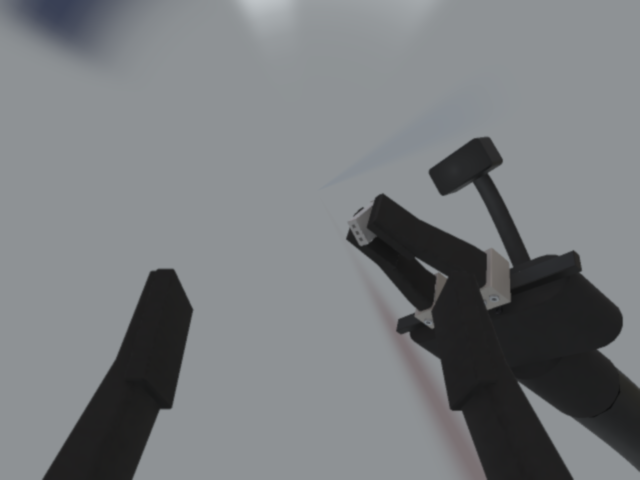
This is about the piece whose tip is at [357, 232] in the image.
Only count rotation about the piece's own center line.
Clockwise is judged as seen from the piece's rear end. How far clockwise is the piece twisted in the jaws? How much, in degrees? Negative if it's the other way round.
-12

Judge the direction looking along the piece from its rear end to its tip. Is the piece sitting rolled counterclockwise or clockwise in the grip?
Counterclockwise
